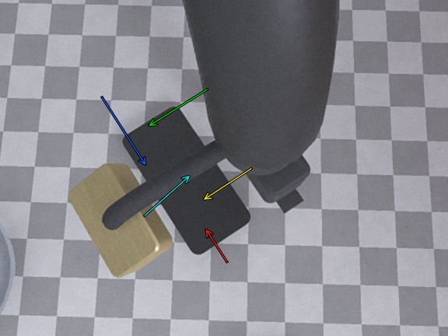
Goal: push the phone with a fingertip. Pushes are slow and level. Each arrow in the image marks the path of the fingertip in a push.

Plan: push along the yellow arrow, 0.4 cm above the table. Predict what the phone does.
It slides, and turns clockwise by about 20° (seen from above).
